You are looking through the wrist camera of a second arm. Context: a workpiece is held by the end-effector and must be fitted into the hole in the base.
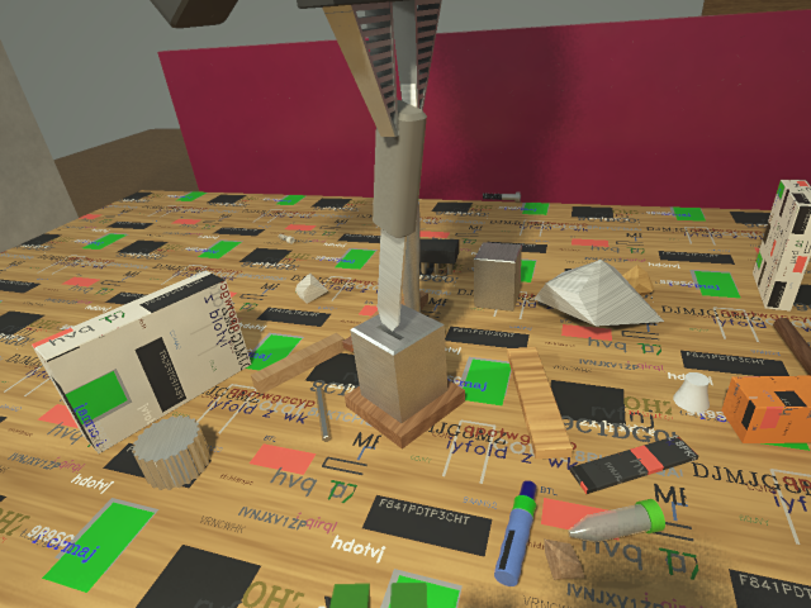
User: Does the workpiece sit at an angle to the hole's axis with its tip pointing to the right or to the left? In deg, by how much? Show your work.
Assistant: Tip at [387, 326]
50 mm back along its center line: [392, 250]
If it were straight, that would be at [377, 243]
The difference has a component of 14.1 px to the right
At about 2.0 px/mm, that's 14.1 / 2.0 = 7.0 mm
Its tail end leans asin(7.0 / 50) = 8° that way, so its tip points to the left
Answer: Left, 8°
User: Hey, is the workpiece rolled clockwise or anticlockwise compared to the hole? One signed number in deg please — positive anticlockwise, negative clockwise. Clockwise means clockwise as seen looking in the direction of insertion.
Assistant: -3
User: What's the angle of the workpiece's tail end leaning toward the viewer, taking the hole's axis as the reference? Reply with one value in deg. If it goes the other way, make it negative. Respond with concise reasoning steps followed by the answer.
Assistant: If it were straight, the workpiece would be seen about 57° from end-on
It's seen about 49° from end-on
Its tail end leans 57 - 49 = 8° toward the viewer, so its tip points away from the viewer
Answer: 8
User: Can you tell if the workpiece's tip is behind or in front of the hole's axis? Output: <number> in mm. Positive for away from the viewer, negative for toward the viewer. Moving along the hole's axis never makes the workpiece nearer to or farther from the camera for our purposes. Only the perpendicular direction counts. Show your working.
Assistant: Tip at [387, 326], hole at [390, 332]
Gap along the axis ≈ 2.7 mm
Pushed straight in, it lands at [387, 330]
Its miss has a component of 2.0 px away from the viewer
Scale that way ≈ 0.99 px/mm
Offset = 2.0 / 0.99 = 2.0 mm
Answer: 2.0
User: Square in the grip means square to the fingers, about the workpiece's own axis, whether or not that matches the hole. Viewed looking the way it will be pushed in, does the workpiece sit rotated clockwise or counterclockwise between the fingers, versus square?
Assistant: clockwise
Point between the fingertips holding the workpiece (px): [401, 129]
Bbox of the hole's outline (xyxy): [376, 324, 404, 340]
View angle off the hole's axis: 57°
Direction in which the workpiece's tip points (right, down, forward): [-0.09, 0.77, 0.63]
